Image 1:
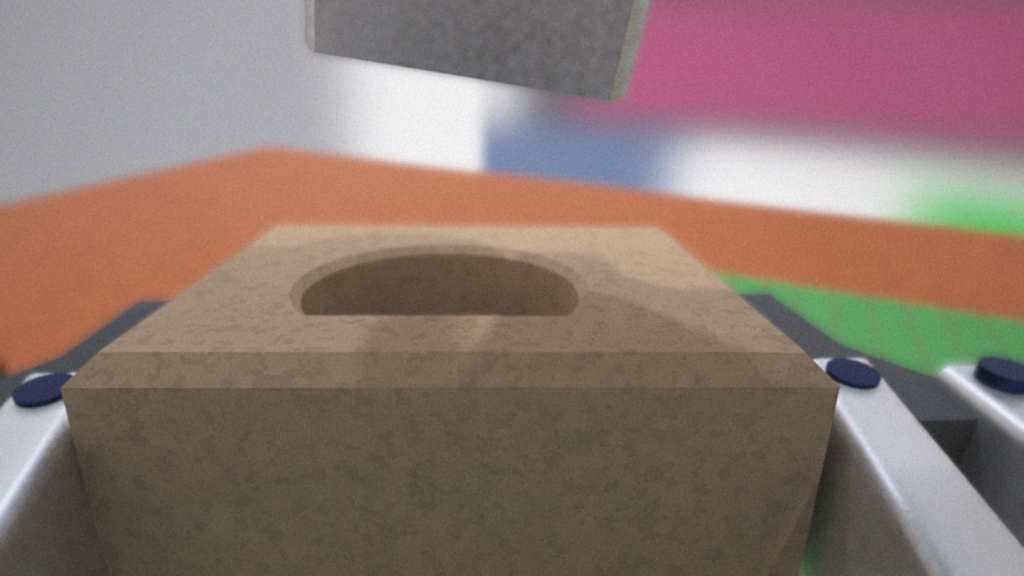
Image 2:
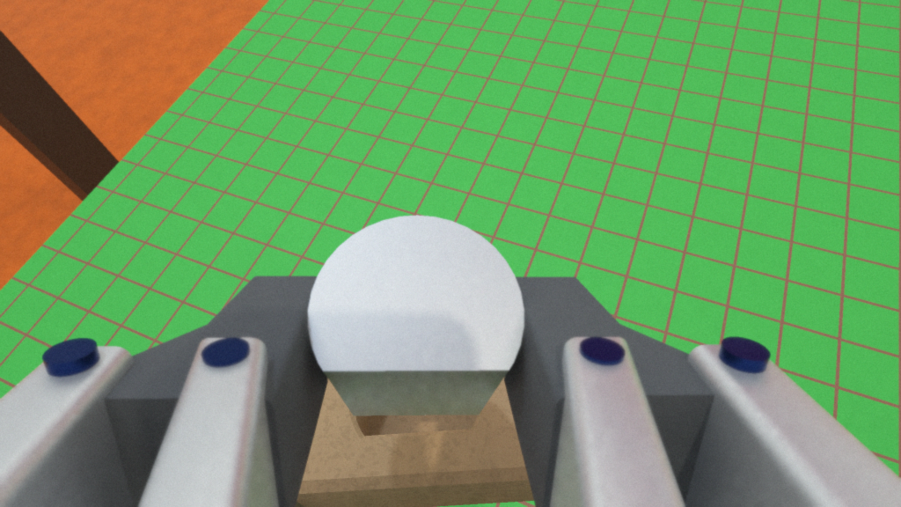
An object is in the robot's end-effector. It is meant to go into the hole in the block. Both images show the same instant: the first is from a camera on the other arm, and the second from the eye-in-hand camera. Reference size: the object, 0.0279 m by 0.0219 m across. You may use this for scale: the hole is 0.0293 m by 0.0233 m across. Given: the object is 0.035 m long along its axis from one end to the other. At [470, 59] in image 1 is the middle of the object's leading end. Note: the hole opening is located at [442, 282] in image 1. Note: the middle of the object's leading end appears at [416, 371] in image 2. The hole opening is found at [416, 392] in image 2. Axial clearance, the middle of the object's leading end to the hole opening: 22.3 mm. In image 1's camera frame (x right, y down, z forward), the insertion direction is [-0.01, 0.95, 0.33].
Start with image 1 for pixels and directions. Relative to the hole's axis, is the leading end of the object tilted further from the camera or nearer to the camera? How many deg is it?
further, 12°

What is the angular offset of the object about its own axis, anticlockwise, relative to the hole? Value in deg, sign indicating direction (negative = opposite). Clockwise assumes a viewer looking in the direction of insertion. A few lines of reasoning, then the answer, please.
Across its leading end, its midline runs from [311, 33] to [624, 85]
Matched to the hole, that would run from [310, 33] to [623, 84]
So it's rolled about 1° clockwise
Answer: -1

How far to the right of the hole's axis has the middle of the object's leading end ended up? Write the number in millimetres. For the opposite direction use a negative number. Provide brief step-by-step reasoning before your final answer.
Leading end at [470, 59], hole at [442, 282]
Gap along the axis ≈ 22.3 mm
Pushed straight in, it lands at [471, 298]
Its miss has a component of 28.5 px to the right
Scale that way ≈ 9.66 px/mm
Offset = 28.5 / 9.66 = 3.0 mm
Answer: 3.0

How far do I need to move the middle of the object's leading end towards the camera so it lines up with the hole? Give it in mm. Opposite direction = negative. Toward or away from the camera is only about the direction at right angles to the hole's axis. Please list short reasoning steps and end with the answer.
Image 1: leading end at [470, 59], hole at [442, 282]
Image 2: leading end at [416, 371], hole at [416, 392]
Let g be the gap along the axis, d the offset away from image 1's camera, and s the offset to the right in image 1
s ≈ 2.9 mm
In image 1 it looks 19.5 mm out along the axis: 0.95 g + 0.32 d - 0.01 s = 19.5
In image 2 it looks 3.6 mm out along the axis: 0.4 g + 0.88 d - 0.25 s = 3.6
Solving: g = 22.3 mm, d = -5.2 mm
Answer: -5.2

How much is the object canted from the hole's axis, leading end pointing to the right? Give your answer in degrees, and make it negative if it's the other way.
-7

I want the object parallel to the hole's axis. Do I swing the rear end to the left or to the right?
left

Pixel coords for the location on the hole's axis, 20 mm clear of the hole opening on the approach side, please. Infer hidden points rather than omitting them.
[438, 86]

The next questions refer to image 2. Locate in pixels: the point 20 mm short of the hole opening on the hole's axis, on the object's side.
[402, 354]

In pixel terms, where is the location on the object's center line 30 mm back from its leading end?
[416, 321]

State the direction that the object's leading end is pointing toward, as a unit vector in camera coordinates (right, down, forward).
[-0.04, 0.43, 0.90]

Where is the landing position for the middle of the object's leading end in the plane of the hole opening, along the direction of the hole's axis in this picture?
[430, 413]

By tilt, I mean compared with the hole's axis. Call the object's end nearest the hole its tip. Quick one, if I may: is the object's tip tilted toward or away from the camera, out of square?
Away

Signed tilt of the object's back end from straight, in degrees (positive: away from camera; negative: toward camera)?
-13°

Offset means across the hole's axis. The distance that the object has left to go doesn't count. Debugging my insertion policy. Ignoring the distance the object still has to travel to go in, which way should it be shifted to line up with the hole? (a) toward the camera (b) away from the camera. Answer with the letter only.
b
